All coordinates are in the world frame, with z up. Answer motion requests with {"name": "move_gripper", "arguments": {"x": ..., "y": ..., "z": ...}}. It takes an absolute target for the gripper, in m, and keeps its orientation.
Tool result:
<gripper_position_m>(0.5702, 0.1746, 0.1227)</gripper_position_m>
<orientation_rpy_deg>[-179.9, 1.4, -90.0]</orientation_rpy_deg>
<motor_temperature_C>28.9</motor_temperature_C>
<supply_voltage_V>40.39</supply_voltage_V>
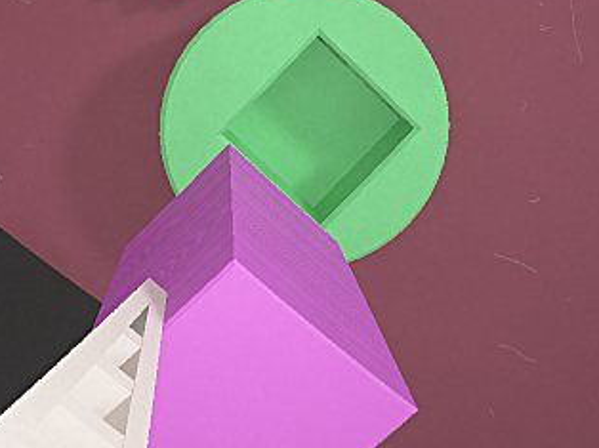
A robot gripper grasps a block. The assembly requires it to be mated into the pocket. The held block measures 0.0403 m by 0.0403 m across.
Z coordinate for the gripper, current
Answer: 0.1227
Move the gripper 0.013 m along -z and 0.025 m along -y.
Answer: {"name": "move_gripper", "arguments": {"x": 0.5702, "y": 0.1496, "z": 0.1097}}
